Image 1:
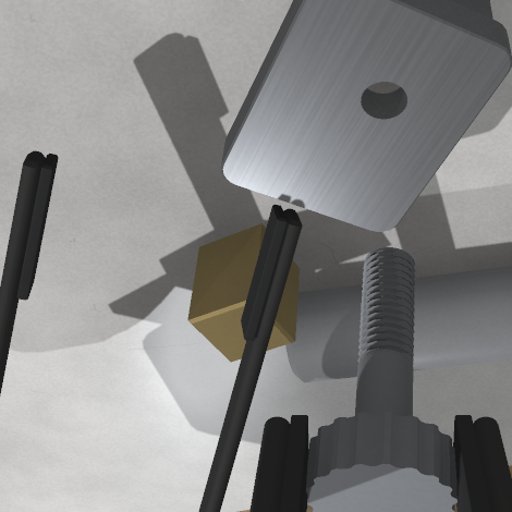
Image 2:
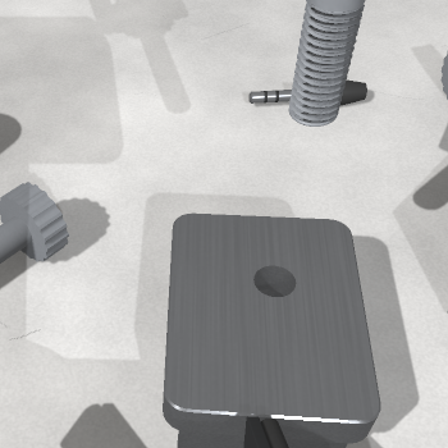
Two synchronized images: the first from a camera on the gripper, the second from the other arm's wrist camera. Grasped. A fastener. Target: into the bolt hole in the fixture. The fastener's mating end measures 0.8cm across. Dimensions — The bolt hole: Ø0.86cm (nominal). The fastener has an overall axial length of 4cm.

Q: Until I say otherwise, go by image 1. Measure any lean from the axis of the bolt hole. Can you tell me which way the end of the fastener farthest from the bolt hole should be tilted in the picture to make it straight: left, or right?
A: Right

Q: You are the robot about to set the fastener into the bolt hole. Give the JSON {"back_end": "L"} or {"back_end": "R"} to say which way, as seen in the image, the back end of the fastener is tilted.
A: {"back_end": "L"}

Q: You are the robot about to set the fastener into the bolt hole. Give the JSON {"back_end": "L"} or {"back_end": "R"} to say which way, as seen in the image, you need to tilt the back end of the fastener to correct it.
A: {"back_end": "R"}

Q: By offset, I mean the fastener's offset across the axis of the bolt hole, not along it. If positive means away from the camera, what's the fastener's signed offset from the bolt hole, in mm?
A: -1 mm
